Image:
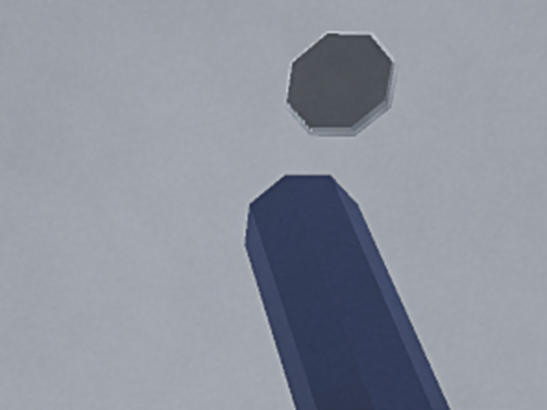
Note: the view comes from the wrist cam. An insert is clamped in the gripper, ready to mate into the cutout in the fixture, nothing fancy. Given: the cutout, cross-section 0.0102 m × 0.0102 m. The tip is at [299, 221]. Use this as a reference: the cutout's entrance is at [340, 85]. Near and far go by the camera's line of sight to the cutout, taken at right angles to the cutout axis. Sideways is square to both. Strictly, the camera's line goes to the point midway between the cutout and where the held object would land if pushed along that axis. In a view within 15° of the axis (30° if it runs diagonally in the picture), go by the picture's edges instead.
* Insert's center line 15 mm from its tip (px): [330, 303]
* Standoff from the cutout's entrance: 23.1 mm
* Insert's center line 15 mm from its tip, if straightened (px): [332, 302]
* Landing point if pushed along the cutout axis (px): [258, 120]
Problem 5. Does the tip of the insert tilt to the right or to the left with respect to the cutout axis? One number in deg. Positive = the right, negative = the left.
1
